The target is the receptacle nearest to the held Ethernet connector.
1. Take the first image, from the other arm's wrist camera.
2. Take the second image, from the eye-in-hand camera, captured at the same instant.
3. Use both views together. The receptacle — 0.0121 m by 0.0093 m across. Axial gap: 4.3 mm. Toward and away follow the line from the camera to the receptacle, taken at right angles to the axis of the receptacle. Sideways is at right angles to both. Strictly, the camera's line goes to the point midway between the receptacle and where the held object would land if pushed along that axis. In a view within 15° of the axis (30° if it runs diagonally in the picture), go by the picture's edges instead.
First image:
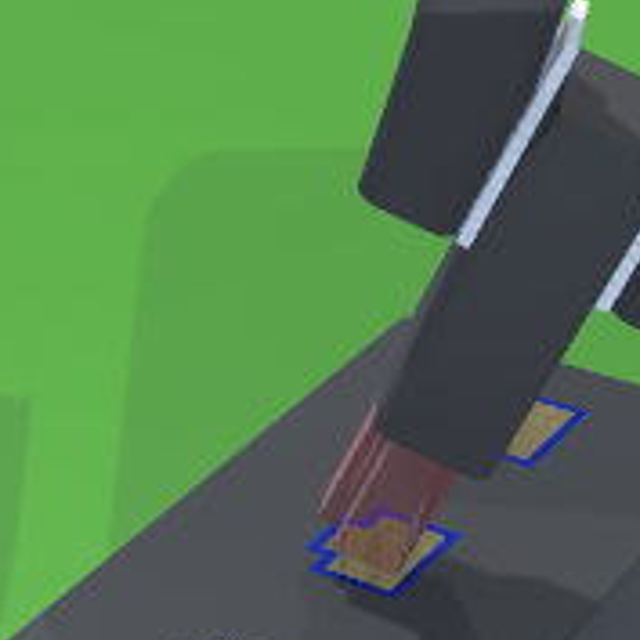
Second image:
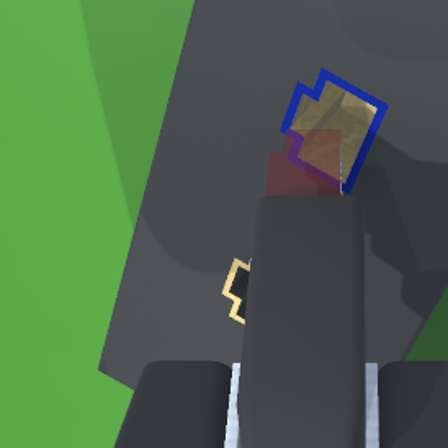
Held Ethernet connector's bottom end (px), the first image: [373, 528]
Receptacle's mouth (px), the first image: [386, 552]
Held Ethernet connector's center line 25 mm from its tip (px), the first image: [485, 335]
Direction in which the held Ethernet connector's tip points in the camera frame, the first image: [-0.36, 0.69, 0.63]
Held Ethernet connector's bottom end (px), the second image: [315, 168]
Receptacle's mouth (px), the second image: [336, 133]
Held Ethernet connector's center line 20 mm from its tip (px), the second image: [310, 273]
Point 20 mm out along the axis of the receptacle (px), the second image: [270, 212]
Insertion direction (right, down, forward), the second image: [0.36, -0.63, 0.69]
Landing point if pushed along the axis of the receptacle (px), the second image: [327, 153]
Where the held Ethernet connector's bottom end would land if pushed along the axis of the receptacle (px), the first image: [370, 566]
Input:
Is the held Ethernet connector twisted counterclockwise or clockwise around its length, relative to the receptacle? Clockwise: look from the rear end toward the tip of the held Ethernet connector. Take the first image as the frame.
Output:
Counterclockwise
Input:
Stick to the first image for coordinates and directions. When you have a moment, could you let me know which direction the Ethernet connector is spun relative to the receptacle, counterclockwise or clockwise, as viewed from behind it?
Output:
Counterclockwise
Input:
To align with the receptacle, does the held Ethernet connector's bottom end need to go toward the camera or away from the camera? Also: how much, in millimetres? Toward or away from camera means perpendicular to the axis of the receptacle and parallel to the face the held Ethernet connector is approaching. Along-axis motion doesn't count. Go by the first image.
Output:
2.9 mm away
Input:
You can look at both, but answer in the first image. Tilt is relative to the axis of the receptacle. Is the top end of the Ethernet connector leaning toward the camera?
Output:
Yes
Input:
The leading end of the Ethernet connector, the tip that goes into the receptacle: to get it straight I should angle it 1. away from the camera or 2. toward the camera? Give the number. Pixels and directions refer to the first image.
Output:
2
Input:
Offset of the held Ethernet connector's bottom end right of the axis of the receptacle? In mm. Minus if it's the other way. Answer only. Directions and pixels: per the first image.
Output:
-1.4
